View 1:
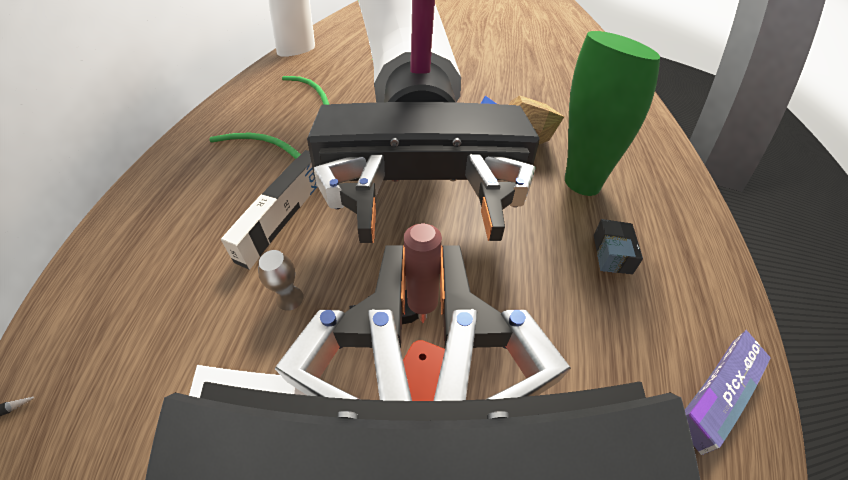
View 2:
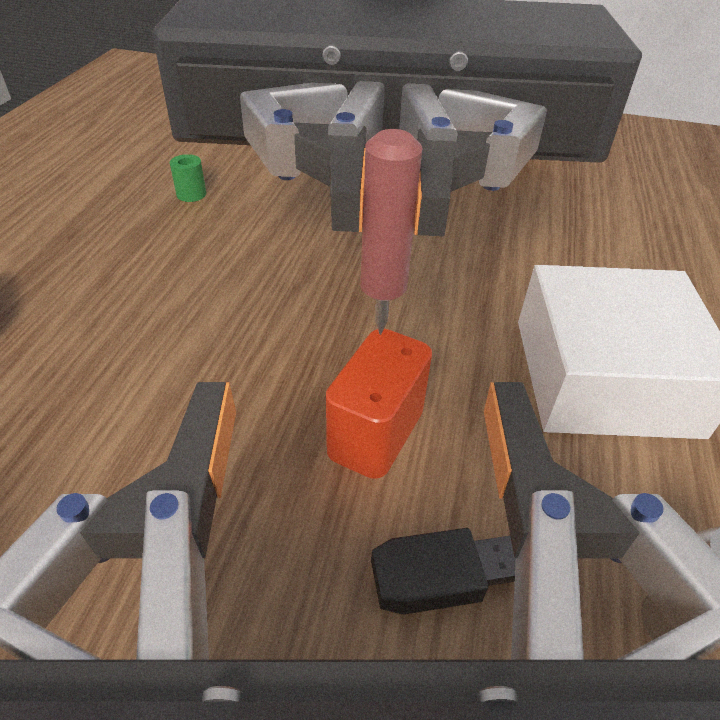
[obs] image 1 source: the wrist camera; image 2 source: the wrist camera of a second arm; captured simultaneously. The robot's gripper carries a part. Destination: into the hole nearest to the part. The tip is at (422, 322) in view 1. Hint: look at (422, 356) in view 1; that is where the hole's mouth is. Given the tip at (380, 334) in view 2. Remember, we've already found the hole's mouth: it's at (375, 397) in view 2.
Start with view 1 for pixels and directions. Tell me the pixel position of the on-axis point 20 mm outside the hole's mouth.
(422, 338)

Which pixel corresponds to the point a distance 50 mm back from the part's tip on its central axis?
(422, 241)

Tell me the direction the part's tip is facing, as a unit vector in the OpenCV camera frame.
[0.00, 0.69, 0.72]

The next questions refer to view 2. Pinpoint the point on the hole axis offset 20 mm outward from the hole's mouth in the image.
(379, 350)

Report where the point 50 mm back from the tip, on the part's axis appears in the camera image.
(393, 156)

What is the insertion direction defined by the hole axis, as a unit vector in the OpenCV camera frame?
[-0.03, 0.70, 0.71]

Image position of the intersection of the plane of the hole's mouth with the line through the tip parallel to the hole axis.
(375, 404)

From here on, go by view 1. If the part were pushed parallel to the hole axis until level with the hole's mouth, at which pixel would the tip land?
(422, 351)

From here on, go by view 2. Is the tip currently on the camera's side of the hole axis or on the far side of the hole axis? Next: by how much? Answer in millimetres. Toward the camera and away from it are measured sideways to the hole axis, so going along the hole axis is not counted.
camera's side, 3 mm

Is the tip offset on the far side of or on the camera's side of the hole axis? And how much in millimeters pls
camera's side, 3 mm

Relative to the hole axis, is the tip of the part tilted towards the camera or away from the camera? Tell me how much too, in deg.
away, 0.5°

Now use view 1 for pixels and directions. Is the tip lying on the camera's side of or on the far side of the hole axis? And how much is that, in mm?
far side, 3 mm
